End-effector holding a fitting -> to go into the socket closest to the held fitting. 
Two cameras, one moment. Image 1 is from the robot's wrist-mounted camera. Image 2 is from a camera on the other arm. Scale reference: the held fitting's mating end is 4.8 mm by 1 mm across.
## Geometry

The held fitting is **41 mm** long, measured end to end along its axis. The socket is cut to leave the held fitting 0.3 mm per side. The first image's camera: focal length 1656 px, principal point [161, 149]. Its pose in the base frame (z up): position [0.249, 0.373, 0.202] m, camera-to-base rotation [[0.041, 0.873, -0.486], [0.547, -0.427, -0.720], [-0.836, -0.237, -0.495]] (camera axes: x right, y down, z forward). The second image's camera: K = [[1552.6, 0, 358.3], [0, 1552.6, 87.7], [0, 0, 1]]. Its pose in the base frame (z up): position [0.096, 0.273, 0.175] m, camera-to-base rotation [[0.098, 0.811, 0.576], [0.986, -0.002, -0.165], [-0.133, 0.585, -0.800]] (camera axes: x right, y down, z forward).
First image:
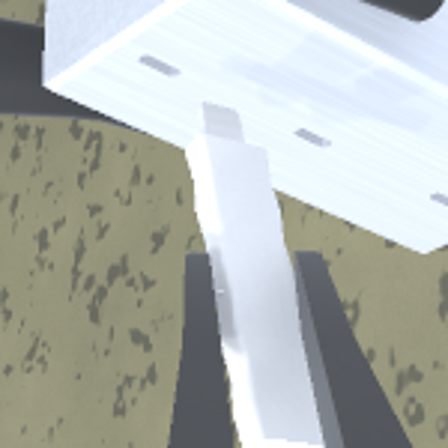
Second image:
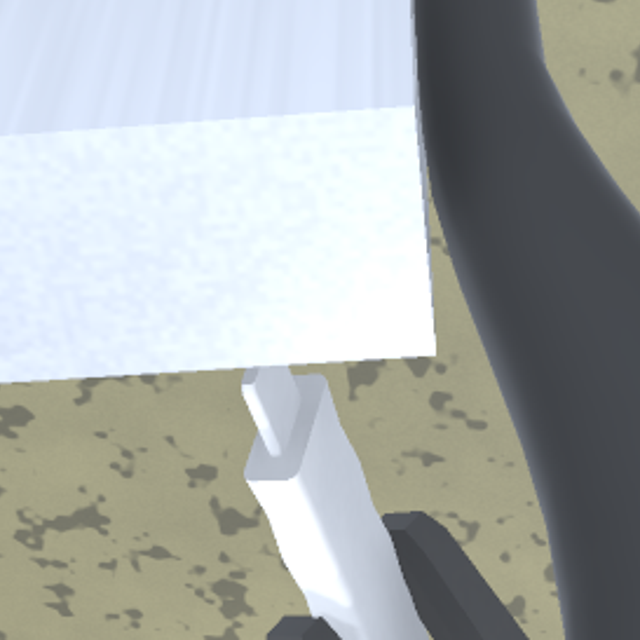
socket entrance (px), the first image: [159, 66]
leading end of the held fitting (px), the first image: [217, 108]
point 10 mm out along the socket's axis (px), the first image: [160, 144]
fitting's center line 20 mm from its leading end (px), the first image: [249, 264]
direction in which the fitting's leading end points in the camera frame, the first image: [-0.13, -0.78, 0.61]
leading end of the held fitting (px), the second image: [256, 358]
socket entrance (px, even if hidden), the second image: [127, 304]
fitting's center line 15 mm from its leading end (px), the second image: [329, 524]
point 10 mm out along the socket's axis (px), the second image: [157, 435]
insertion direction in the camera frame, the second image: [-0.09, -0.84, -0.54]
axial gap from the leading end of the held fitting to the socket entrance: 7.1 mm
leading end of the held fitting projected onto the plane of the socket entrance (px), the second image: [240, 264]
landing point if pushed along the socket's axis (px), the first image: [216, 52]

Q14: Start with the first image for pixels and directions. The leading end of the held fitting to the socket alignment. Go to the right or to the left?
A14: left

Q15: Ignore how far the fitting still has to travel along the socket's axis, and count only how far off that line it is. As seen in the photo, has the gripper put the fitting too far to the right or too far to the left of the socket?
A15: It has put it too far to the right.

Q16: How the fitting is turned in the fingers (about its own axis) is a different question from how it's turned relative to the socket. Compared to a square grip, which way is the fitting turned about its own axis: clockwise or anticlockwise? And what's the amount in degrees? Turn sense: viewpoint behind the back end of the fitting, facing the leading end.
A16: 28° clockwise

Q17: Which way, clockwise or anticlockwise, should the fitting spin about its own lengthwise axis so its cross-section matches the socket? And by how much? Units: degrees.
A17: 12° clockwise

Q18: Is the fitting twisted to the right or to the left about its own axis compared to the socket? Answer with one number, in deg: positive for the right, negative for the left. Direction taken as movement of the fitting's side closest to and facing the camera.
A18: -12

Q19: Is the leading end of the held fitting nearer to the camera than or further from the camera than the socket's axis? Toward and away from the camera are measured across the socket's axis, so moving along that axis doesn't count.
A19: nearer

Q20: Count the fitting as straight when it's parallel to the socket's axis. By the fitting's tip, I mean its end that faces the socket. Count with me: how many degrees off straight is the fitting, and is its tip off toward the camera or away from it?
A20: 7 degrees, away from the camera.

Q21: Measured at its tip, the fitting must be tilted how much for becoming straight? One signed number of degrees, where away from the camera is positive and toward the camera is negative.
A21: -7°

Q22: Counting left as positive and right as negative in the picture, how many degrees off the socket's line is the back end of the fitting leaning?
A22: -8°

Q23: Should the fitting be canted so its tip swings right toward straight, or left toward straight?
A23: Right

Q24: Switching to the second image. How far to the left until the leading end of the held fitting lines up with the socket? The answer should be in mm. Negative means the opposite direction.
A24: +6.5

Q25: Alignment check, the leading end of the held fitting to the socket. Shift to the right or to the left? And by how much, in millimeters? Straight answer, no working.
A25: 6.5 mm left
